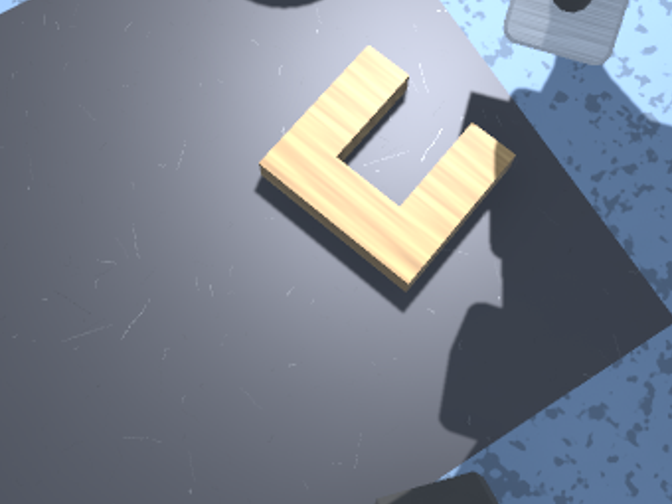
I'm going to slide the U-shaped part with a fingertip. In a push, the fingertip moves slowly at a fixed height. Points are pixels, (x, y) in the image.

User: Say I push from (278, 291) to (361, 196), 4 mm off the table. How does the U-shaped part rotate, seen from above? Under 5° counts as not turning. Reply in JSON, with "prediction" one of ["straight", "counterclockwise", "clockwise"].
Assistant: {"prediction": "straight"}
